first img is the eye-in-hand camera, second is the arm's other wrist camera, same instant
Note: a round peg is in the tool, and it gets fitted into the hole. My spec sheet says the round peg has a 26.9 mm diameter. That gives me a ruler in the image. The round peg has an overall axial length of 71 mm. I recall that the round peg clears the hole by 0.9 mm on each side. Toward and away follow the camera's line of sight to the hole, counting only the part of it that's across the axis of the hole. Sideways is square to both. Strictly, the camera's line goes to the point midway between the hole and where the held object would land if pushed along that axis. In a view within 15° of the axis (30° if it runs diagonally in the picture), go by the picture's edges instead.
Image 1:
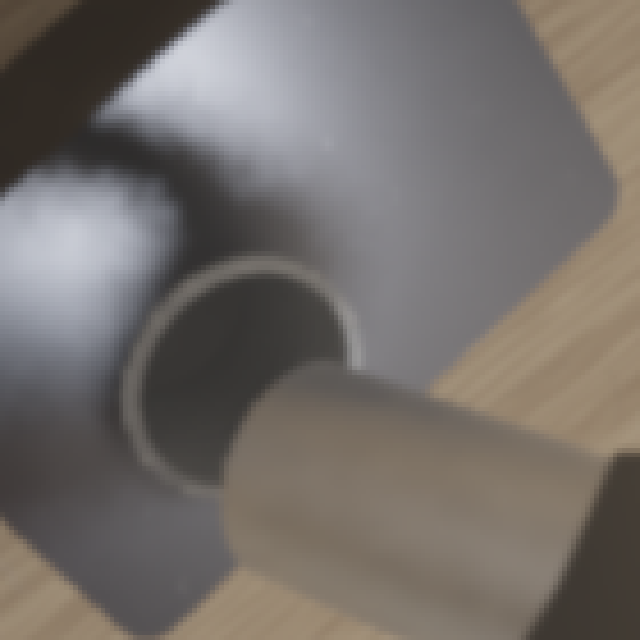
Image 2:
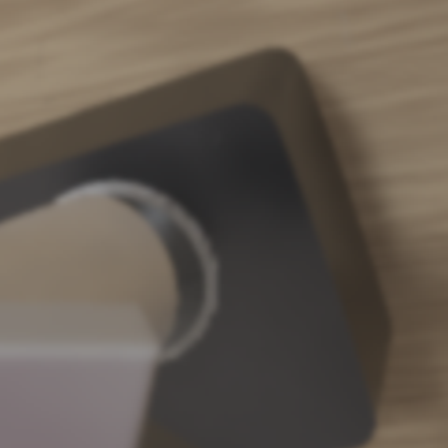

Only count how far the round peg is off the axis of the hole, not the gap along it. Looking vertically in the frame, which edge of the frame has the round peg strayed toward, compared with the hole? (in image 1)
The bottom edge

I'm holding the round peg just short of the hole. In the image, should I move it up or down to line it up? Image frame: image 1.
up

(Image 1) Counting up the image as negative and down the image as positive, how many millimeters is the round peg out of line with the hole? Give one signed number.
+4.2 mm

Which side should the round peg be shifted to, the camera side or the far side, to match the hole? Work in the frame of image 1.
The camera side, 4.3 mm.

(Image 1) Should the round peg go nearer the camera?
Yes

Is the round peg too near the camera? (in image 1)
No

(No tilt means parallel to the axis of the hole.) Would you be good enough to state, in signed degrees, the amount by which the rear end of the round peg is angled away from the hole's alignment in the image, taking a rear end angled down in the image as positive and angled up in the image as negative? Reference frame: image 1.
-16°

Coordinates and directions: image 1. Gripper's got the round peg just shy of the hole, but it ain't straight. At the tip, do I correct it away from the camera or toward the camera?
Away
